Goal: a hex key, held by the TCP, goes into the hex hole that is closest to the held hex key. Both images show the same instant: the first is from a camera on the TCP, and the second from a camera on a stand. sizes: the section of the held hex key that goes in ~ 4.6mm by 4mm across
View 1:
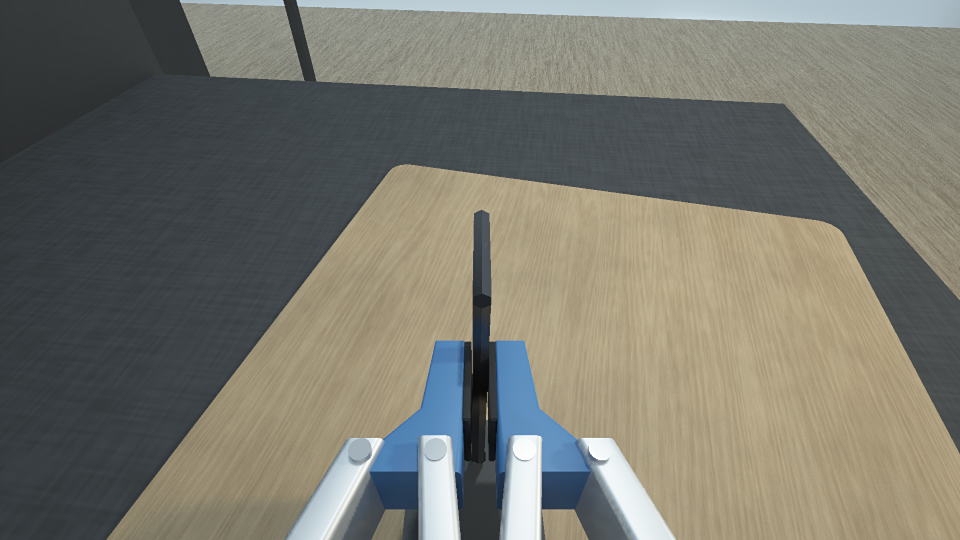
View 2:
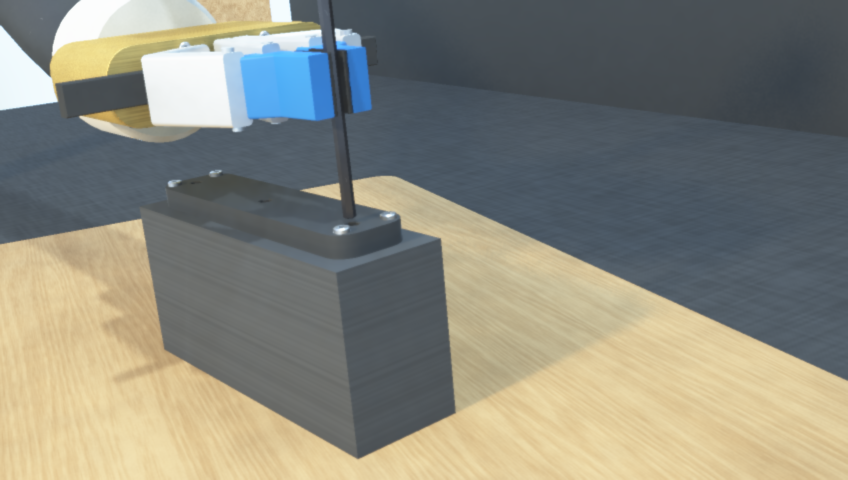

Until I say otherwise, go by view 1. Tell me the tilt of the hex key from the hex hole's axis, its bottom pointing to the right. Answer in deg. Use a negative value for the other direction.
-1
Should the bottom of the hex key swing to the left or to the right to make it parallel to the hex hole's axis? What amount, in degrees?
1° right
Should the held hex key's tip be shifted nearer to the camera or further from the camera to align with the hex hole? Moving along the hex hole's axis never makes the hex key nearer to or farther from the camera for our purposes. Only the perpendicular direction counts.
Further
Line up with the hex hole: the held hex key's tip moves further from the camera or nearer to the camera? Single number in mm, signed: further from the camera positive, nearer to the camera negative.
1.2
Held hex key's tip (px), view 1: (478, 457)
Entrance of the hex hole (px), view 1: (478, 456)
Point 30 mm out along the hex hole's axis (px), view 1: (477, 411)
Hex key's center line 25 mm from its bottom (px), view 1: (479, 419)
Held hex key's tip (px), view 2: (349, 217)
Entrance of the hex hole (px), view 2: (352, 223)
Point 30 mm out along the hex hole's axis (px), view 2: (343, 138)
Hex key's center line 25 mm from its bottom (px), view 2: (341, 146)
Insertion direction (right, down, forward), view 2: [0.09, 0.95, 0.29]
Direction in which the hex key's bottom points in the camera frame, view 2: [0.09, 0.95, 0.30]
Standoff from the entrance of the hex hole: 2.2 mm
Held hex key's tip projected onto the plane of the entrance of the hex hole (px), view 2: (350, 223)
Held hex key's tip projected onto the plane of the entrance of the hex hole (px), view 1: (478, 460)
